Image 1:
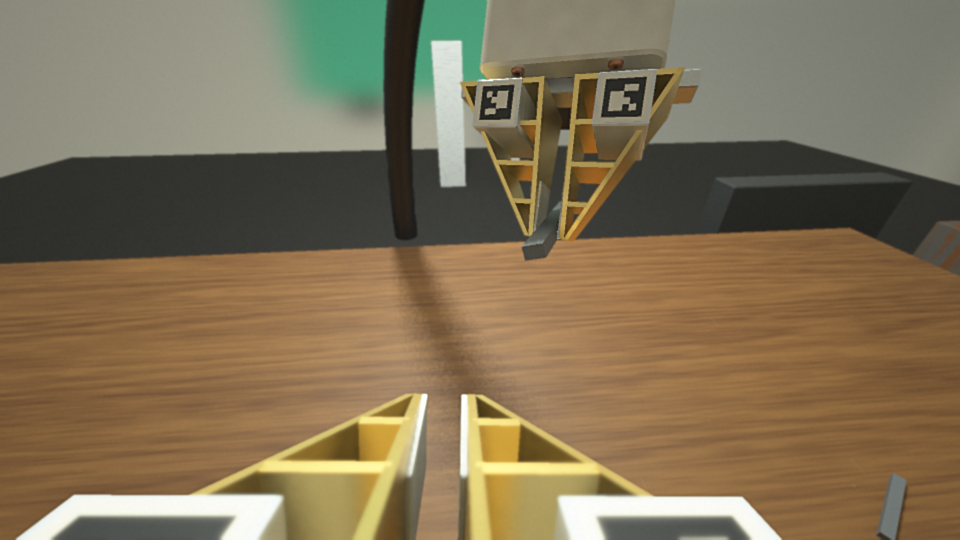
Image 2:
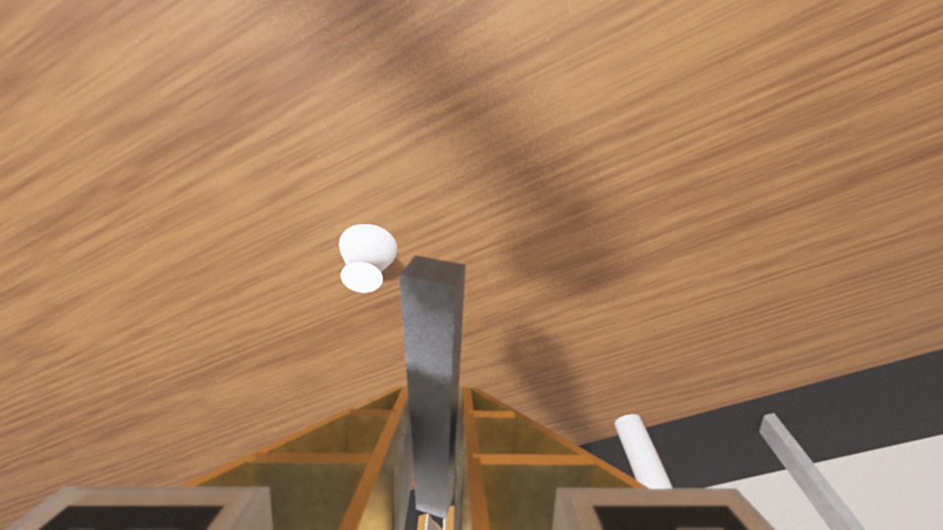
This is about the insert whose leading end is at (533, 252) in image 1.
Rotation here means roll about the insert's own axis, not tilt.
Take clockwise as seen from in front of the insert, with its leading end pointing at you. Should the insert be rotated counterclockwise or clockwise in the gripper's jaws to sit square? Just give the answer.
Clockwise

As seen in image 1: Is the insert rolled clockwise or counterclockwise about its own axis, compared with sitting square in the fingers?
Counterclockwise

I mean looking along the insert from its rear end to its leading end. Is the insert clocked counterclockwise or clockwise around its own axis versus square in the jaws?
Clockwise
